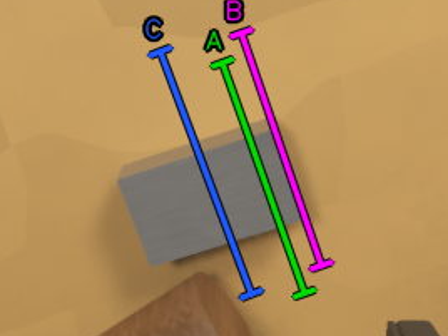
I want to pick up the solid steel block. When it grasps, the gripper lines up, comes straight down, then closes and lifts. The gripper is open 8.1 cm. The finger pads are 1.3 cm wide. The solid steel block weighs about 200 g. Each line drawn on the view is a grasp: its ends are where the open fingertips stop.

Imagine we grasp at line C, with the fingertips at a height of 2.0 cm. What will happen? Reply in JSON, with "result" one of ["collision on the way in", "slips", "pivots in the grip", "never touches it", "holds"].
{"result": "never touches it"}
